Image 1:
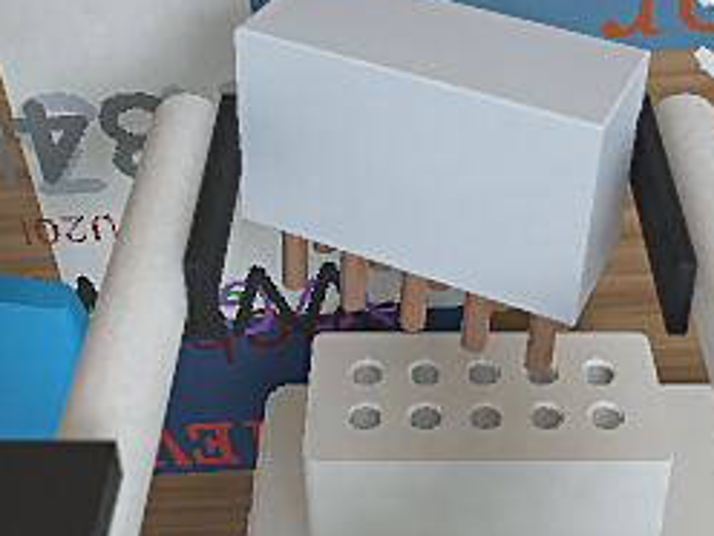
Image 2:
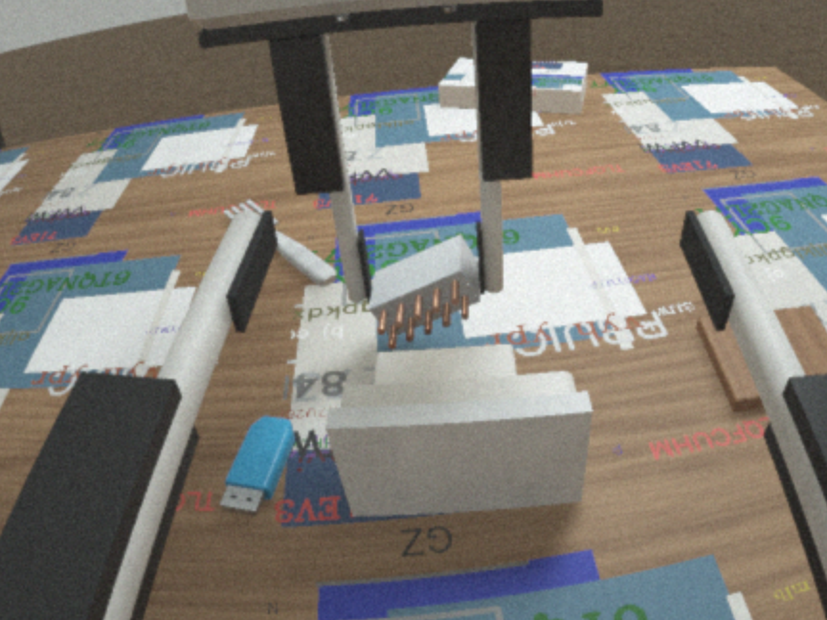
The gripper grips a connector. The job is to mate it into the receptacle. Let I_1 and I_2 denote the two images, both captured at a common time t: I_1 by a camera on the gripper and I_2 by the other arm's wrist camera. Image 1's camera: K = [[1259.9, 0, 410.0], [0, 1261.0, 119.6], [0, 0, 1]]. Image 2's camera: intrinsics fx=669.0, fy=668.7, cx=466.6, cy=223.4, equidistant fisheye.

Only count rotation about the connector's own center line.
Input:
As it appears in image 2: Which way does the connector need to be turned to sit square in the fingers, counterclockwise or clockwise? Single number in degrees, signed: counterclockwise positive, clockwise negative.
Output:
-24

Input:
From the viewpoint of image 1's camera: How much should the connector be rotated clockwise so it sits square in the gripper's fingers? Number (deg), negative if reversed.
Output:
-24

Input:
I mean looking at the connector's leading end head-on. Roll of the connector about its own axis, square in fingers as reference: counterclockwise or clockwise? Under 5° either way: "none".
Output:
Counterclockwise

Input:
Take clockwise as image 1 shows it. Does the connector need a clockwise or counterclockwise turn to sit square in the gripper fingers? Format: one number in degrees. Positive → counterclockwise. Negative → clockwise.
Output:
+24
